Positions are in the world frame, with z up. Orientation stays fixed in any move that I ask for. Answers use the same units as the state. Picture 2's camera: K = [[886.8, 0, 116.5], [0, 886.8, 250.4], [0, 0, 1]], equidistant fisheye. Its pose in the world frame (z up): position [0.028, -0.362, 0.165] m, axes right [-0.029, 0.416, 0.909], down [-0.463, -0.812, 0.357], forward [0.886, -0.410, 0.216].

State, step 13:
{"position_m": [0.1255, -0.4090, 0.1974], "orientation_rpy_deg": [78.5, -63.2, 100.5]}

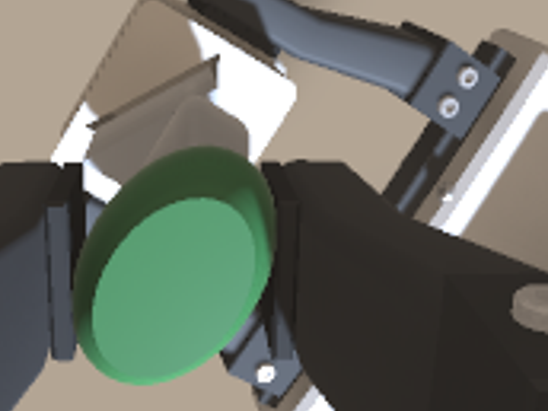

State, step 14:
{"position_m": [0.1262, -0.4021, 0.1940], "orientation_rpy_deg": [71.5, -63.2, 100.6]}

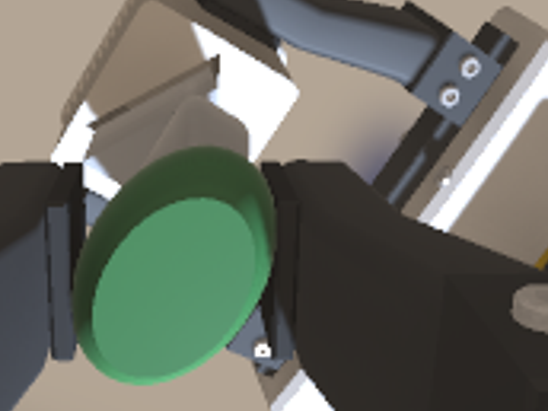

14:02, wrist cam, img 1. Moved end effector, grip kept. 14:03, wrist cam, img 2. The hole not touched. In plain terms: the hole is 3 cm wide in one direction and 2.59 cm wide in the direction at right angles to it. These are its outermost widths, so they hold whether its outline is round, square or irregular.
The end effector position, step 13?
[0.1255, -0.4090, 0.1974]

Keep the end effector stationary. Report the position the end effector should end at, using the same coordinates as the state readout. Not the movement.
[0.1262, -0.4021, 0.1940]

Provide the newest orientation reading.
[71.5, -63.2, 100.6]
